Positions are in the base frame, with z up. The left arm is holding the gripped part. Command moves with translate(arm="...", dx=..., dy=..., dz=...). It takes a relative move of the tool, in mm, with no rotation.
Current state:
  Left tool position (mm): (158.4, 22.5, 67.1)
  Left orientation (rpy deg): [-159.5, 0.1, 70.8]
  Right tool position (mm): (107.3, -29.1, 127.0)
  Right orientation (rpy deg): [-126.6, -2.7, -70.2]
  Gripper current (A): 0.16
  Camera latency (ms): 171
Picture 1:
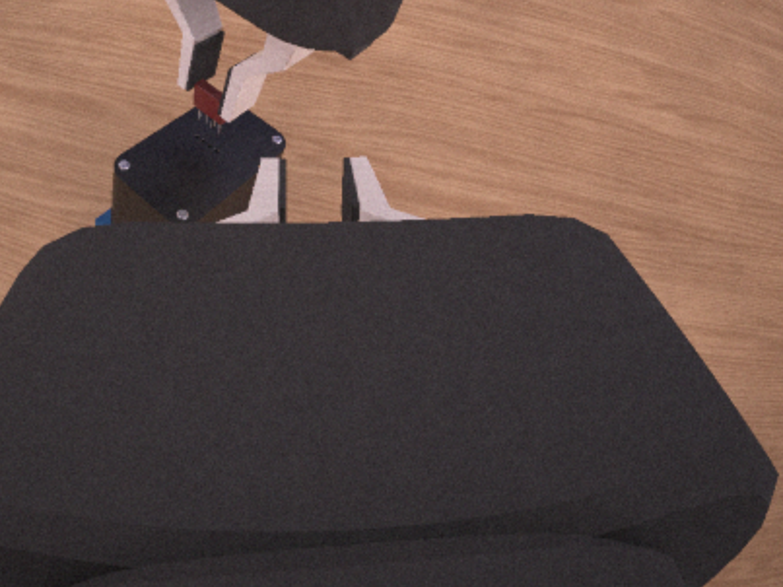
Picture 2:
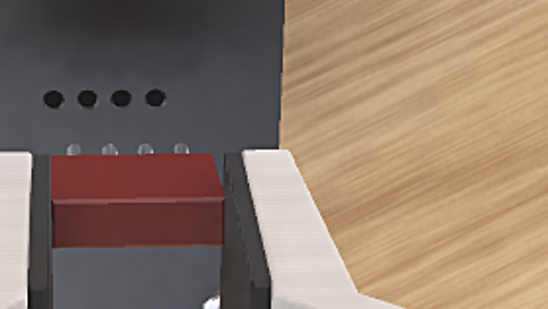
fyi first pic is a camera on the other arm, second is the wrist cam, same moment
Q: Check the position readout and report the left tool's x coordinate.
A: 158.4
